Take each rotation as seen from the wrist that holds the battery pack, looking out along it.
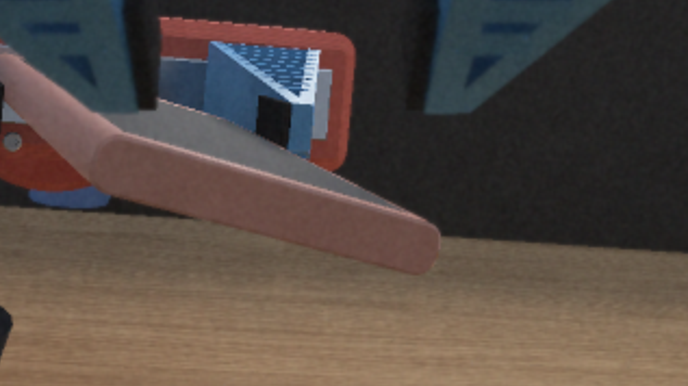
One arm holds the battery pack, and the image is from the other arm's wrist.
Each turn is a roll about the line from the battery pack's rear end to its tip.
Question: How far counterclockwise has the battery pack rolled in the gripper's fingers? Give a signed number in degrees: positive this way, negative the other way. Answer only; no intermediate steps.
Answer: 13
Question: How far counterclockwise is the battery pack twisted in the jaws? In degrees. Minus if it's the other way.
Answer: 13
